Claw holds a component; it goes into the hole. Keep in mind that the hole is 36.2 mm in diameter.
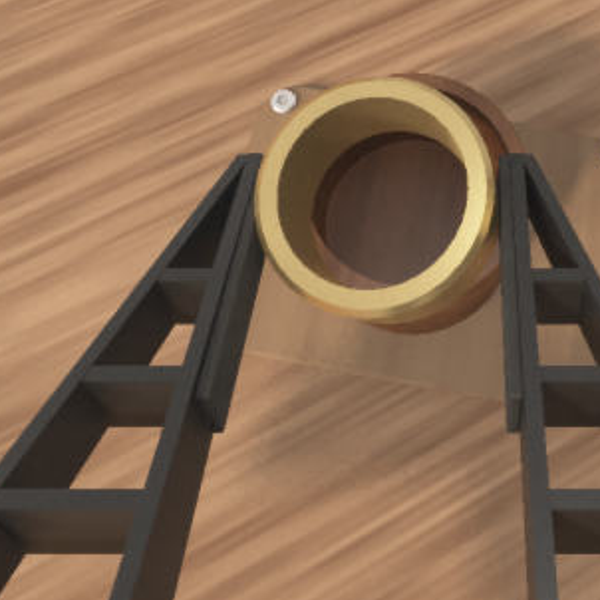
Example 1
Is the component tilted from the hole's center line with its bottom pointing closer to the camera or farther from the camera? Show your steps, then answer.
Bottom at (394, 212)
10 mm back along its center line: (383, 200)
If it were straight, that would be at (391, 193)
The difference has a component of 5.6 px closer to the camera
At about 6.49 px/mm, that's 5.6 / 6.49 = 0.9 mm
Its tail end leans asin(0.9 / 10) = 5° that way, so its bottom points farther from the camera
So: Farther
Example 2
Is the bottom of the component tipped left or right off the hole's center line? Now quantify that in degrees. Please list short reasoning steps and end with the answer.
Bottom at (394, 212)
10 mm back along its center line: (383, 200)
If it were straight, that would be at (391, 193)
The difference has a component of 9.4 px left
At about 6.75 px/mm, that's 9.4 / 6.75 = 1.4 mm
Its tail end leans asin(1.4 / 10) = 8° that way, so its bottom points right
So: 8 deg right
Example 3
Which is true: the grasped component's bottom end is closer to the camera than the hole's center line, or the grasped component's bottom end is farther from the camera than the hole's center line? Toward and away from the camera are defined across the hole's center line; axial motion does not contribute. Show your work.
Bottom at (394, 212), hole at (410, 180)
Gap along the axis ≈ 8.0 mm
Pushed straight in, it lands at (396, 225)
Its miss has a component of 43.0 px closer to the camera
Scale that way ≈ 5.65 px/mm
Offset = 43.0 / 5.65 = 7.6 mm
So: Closer
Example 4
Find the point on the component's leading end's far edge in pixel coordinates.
(382, 112)
